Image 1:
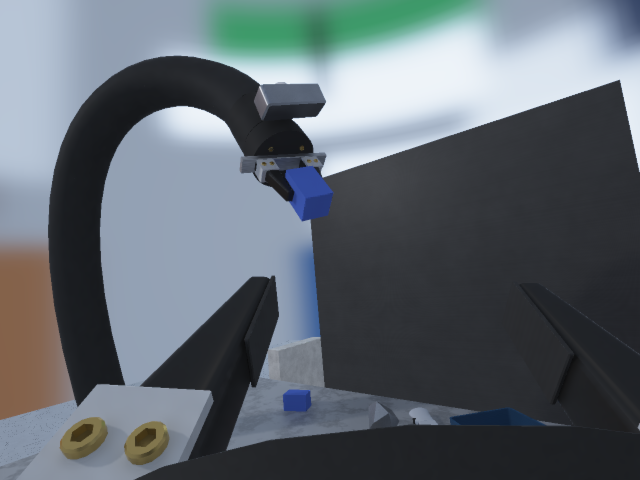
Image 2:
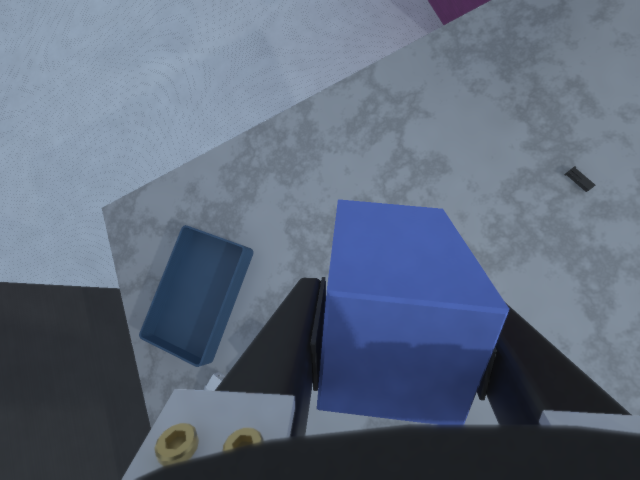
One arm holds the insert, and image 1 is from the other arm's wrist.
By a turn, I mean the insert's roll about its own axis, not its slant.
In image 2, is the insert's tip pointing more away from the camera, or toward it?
away
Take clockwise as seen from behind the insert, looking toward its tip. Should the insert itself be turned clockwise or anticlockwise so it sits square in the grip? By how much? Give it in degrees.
5 degrees anticlockwise
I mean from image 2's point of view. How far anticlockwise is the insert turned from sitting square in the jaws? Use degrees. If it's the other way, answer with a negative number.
-5
